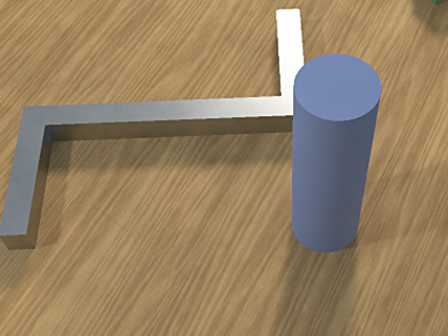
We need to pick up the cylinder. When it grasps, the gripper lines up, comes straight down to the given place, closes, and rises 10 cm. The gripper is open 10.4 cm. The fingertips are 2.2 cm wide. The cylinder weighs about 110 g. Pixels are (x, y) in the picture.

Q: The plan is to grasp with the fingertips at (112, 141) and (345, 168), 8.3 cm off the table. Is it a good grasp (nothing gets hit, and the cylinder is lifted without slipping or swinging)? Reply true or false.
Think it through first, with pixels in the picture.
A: Way in: a finger hits the cylinder at (355, 119).
Answer: false
